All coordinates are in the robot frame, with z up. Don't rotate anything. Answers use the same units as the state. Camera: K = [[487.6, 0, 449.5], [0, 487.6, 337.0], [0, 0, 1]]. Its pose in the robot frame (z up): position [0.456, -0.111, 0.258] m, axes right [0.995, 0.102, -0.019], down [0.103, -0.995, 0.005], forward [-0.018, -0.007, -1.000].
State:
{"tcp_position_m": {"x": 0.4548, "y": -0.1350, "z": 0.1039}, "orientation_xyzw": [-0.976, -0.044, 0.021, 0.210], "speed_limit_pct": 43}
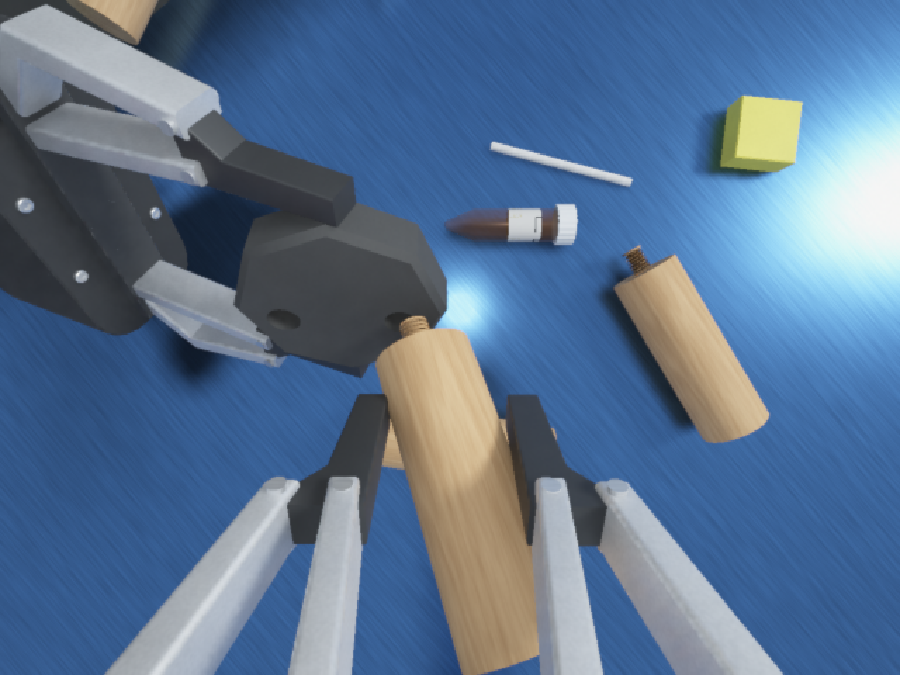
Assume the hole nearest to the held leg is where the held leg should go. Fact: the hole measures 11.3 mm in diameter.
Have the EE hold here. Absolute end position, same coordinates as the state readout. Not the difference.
{"x": 0.4548, "y": -0.1350, "z": 0.1039}
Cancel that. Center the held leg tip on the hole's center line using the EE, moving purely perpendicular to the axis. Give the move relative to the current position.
{"x": -0.0043, "y": -0.0013, "z": -0.0010}
